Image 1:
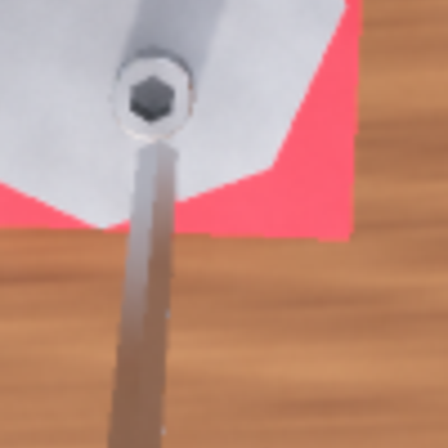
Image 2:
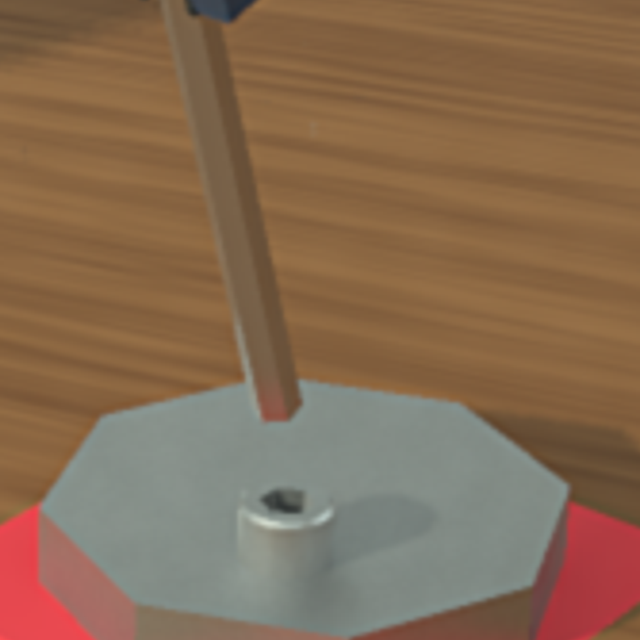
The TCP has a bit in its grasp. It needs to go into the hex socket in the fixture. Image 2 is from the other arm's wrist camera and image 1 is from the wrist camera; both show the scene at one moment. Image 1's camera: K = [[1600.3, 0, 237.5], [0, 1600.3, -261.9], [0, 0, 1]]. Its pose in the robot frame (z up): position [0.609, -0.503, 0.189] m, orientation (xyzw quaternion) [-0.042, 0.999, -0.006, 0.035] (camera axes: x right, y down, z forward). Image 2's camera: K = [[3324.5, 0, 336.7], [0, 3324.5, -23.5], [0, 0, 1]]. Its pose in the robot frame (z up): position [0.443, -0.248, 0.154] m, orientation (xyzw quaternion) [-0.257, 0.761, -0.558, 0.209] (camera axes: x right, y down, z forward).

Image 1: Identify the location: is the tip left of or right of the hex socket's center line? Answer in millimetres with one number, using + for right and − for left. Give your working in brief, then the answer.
Tip at (157,158), hex socket at (152,99)
Gap along the axis ≈ 11.4 mm
Pushed straight in, it lands at (161,132)
Its miss has a component of 9.1 px right
Scale that way ≈ 9.21 px/mm
Offset = 9.1 / 9.21 = 1.0 mm
So: 1.0
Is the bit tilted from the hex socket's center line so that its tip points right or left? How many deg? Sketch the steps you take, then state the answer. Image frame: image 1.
Tip at (157,158)
30 mm back along its center line: (141,358)
If it were straight, that would be at (145,249)
The difference has a component of 4.1 px left
At about 12.03 px/mm, that's 4.1 / 12.03 = 0.3 mm
Its rear end leans asin(0.3 / 30) = 1° that way, so its tip points right
So: 1° right
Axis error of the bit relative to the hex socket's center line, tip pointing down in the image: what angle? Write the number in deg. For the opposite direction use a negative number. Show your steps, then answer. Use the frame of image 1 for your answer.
Tip at (157,158)
30 mm back along its center line: (141,358)
If it were straight, that would be at (145,249)
The difference has a component of 115.9 px down in the image
At about 12.06 px/mm, that's 115.9 / 12.06 = 9.6 mm
Its rear end leans asin(9.6 / 30) = 19° that way, so its tip points up in the image
So: -19
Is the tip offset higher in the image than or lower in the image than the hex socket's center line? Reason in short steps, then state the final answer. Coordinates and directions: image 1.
Tip at (157,158), hex socket at (152,99)
Gap along the axis ≈ 11.4 mm
Pushed straight in, it lands at (161,132)
Its miss has a component of 32.6 px down in the image
Scale that way ≈ 9.23 px/mm
Offset = 32.6 / 9.23 = 3.5 mm
So: Lower
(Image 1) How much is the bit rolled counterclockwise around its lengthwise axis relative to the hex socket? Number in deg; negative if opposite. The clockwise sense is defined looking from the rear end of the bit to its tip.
0
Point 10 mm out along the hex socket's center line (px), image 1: (148,120)
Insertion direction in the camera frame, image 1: [-0.02, 0.01, 1.00]
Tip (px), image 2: (278,408)
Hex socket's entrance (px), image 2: (287,500)
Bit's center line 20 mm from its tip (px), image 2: (241,242)
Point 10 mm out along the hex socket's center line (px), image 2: (290,405)
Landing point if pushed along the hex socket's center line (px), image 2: (274,518)
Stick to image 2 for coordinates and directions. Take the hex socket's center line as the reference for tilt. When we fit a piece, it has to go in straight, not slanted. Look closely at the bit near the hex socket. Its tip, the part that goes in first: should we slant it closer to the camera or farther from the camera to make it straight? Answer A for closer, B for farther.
A
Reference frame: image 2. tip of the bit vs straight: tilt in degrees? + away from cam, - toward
+15°
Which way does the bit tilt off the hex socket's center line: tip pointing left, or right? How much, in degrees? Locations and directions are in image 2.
11° right
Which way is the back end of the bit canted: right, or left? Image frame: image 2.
It's canted left.
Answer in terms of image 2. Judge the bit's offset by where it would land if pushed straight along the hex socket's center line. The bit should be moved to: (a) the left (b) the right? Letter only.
b
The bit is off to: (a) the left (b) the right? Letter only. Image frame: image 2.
a
